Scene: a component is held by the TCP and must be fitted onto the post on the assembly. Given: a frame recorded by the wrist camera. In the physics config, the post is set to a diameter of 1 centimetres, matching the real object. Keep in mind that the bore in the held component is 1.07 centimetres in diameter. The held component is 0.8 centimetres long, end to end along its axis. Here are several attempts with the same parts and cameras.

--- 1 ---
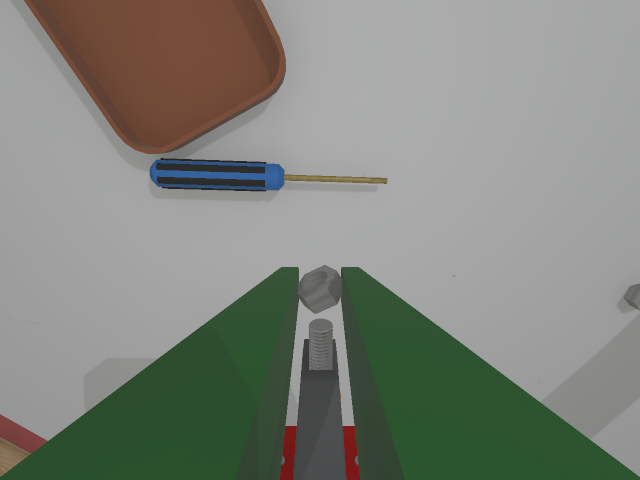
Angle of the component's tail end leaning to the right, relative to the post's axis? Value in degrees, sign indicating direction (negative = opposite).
-28
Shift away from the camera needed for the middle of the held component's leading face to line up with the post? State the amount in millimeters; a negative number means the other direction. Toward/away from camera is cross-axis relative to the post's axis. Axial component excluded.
0.7
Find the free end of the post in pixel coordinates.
[320, 324]
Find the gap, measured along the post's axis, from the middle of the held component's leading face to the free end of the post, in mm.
12.8

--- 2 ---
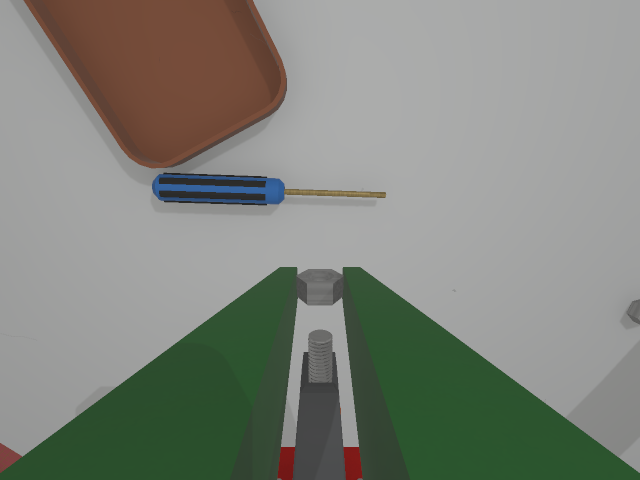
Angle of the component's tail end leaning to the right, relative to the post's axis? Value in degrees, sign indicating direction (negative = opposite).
0
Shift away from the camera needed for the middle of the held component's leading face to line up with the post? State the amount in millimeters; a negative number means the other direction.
0.1
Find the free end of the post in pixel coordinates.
[320, 335]
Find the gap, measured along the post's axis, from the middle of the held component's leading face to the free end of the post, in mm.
16.6

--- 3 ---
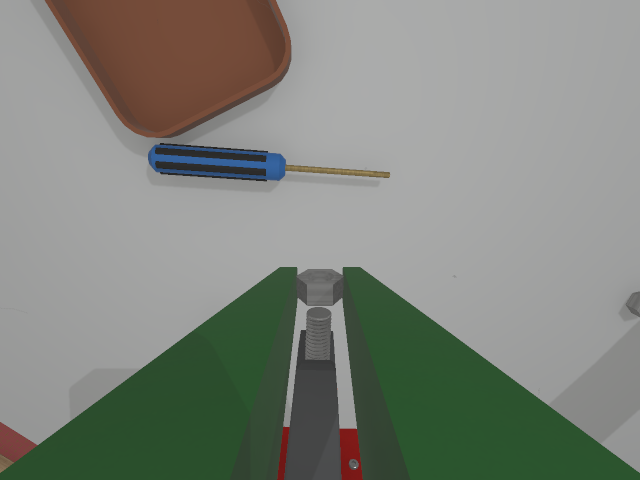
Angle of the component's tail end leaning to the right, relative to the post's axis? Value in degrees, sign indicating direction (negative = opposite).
-2
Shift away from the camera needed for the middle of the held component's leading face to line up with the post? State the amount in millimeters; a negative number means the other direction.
-1.5
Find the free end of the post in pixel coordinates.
[319, 312]
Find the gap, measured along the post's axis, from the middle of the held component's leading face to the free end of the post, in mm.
5.9

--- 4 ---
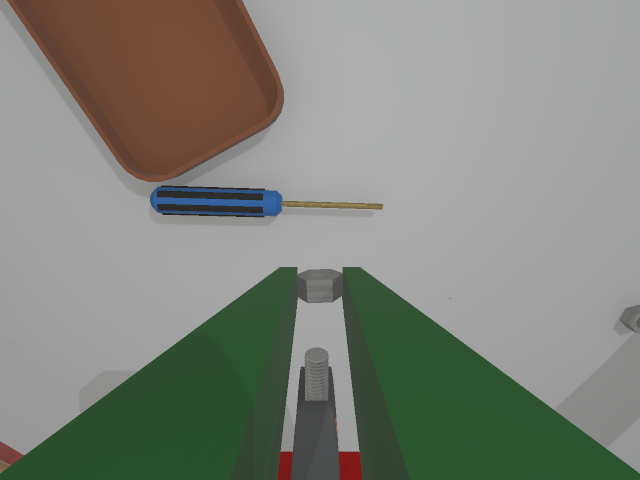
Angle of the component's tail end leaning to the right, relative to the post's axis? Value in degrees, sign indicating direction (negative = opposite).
-2
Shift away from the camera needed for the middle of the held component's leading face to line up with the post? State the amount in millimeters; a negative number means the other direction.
0.5
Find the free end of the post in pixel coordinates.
[316, 353]
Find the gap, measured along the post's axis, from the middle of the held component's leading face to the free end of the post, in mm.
26.1

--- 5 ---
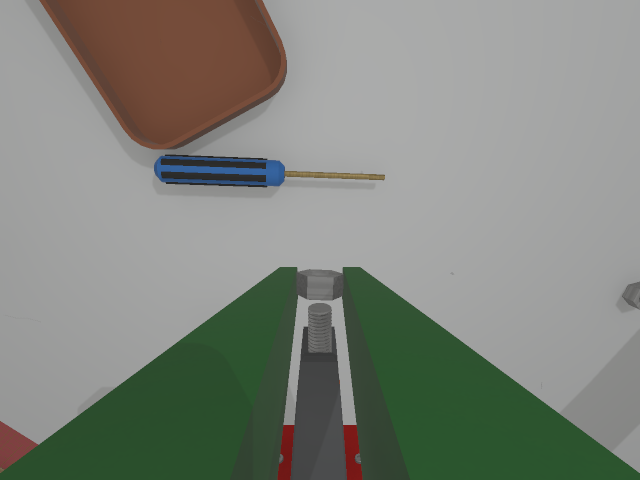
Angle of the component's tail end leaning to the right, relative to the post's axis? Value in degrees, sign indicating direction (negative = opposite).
3
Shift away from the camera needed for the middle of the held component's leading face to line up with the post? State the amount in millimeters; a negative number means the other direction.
6.0
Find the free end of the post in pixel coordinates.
[319, 307]
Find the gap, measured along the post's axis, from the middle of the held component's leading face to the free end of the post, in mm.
8.2

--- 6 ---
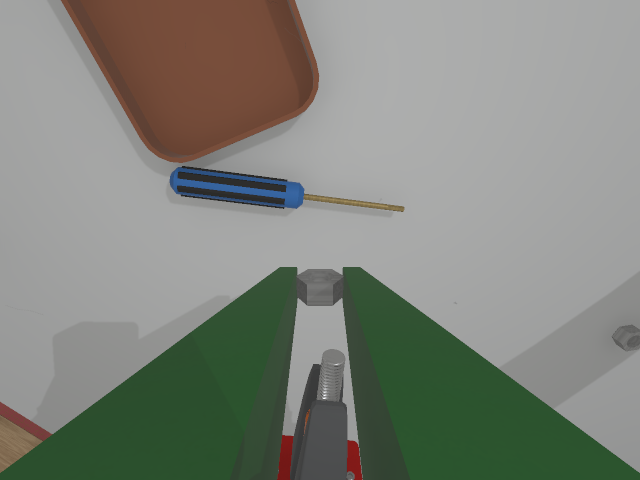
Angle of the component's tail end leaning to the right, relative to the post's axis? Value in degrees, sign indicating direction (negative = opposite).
-6
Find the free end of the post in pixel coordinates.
[333, 356]
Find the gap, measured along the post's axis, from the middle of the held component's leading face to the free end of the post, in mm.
27.2

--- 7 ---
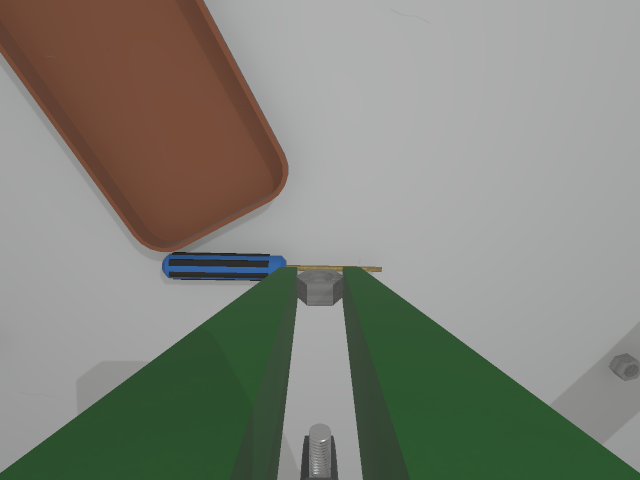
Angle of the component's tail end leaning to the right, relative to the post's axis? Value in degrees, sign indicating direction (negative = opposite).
0
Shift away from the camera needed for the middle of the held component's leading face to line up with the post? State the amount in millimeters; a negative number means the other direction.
0.0
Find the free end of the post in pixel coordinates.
[320, 431]
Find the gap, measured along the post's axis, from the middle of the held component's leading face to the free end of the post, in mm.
64.8
